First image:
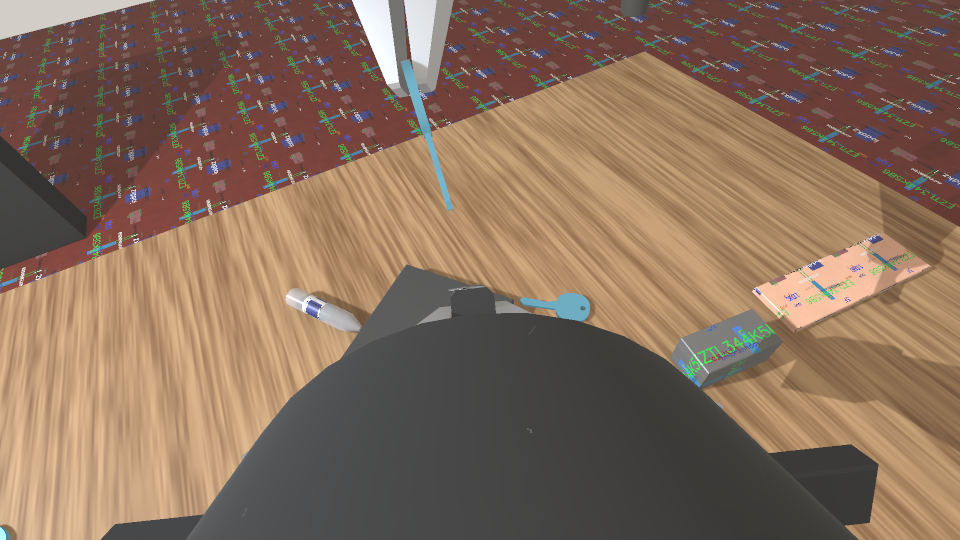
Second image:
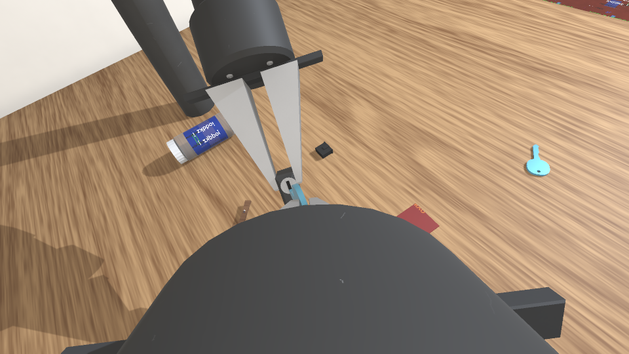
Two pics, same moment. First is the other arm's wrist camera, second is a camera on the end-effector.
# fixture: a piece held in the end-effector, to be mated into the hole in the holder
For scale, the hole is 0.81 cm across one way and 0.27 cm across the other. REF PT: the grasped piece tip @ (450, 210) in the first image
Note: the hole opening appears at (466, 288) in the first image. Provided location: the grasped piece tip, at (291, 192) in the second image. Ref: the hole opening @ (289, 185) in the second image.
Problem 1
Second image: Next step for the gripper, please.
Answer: Tilt the piece's back end 10° left and 5° down in the image, pivoting on its leading end. Shift the piece 2.4 mm left and 2.1 mm down in the image. Then slide it straight in.
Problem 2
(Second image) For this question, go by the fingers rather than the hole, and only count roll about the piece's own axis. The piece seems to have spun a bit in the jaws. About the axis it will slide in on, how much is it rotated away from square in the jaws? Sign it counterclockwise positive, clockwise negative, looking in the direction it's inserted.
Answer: 12°
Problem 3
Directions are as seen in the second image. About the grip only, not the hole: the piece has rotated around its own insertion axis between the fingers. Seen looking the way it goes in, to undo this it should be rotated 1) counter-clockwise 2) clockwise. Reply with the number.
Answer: 2
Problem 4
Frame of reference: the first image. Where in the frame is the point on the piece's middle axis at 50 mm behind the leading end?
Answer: (409, 73)
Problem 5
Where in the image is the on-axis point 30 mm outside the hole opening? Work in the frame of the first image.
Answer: (458, 205)
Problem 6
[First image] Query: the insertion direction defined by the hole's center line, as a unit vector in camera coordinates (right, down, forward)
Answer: [0.10, 0.99, 0.01]
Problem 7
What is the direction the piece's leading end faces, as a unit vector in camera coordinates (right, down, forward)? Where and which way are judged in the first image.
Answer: [0.29, 0.96, 0.05]
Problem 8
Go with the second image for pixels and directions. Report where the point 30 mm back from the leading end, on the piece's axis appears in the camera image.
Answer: (299, 201)
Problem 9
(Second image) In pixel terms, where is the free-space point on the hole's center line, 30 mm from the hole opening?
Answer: (287, 196)
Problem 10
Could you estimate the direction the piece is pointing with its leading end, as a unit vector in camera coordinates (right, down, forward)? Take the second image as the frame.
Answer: [-0.23, -0.13, 0.96]
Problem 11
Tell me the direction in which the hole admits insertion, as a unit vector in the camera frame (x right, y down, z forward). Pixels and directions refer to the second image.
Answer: [-0.06, -0.22, 0.97]
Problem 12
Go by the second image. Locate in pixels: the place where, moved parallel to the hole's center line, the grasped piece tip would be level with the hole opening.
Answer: (291, 183)
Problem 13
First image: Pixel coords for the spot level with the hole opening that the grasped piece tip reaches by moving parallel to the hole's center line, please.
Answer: (458, 289)
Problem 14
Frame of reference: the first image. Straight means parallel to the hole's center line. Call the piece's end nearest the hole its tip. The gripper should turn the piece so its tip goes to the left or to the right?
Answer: So the tip goes to the left.
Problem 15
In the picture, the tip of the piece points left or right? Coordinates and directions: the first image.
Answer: right
